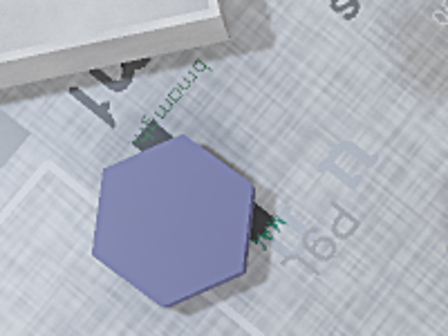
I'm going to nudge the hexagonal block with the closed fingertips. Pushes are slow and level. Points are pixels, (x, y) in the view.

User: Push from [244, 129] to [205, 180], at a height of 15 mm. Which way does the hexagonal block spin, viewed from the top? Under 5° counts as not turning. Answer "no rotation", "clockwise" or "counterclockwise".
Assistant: no rotation
